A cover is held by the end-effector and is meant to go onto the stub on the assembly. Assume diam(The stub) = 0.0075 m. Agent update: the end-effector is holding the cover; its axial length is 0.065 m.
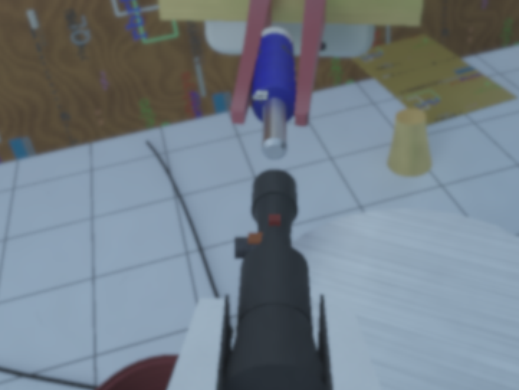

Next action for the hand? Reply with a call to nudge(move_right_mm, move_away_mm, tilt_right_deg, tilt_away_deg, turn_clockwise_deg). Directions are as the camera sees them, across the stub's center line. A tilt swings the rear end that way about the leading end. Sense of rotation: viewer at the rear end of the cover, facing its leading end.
nudge(0.0, 0.0, 0, 0, 0)
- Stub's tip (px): (274, 151)
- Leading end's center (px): (274, 187)
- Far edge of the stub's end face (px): (274, 158)
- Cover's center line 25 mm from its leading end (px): (274, 248)
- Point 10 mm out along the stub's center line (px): (274, 169)
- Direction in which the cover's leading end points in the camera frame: [0.00, -0.49, 0.87]
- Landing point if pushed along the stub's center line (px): (274, 151)
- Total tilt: 0°
